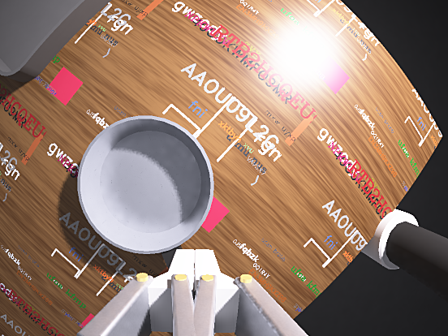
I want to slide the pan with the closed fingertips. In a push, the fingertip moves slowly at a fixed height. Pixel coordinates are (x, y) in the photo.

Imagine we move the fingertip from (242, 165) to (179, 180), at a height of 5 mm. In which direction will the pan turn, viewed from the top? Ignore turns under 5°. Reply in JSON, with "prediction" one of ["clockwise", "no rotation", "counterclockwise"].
{"prediction": "no rotation"}
